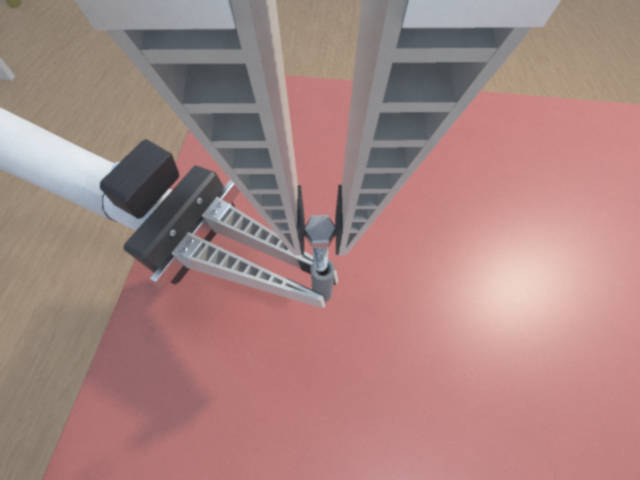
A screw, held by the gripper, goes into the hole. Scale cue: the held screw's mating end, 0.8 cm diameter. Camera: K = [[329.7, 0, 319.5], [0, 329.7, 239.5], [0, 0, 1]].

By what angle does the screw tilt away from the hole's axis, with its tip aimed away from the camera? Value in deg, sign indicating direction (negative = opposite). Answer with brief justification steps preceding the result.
Tip at [320, 264]
50 mm back along its center line: [320, 233]
If it were straight, that would be at [320, 221]
The difference has a component of 11.5 px closer to the camera
At about 1.99 px/mm, that's 11.5 / 1.99 = 5.8 mm
Its rear end leans asin(5.8 / 50) = 7° that way, so its tip points farther from the camera
Answer: 7
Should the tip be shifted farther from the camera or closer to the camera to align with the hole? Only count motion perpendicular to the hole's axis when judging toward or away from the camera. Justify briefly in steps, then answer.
Tip at [320, 264], hole at [322, 268]
Gap along the axis ≈ 19.5 mm
Pushed straight in, it lands at [320, 276]
Its miss has a component of 7.9 px closer to the camera
Scale that way ≈ 1.48 px/mm
Offset = 7.9 / 1.48 = 5.3 mm
Answer: farther
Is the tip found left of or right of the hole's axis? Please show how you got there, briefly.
Tip at [320, 264], hole at [322, 268]
Gap along the axis ≈ 19.5 mm
Pushed straight in, it lands at [320, 276]
Its miss has a component of 2.4 px left
Scale that way ≈ 1.57 px/mm
Offset = 2.4 / 1.57 = 1.5 mm
Answer: left
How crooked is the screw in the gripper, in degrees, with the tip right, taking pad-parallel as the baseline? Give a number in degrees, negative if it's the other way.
0
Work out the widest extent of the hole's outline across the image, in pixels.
14 px
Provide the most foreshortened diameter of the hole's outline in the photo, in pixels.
13 px
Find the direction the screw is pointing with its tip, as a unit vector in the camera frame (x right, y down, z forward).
[0.00, 0.34, 0.94]
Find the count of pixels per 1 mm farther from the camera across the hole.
1.5
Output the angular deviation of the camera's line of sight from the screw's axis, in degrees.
16°
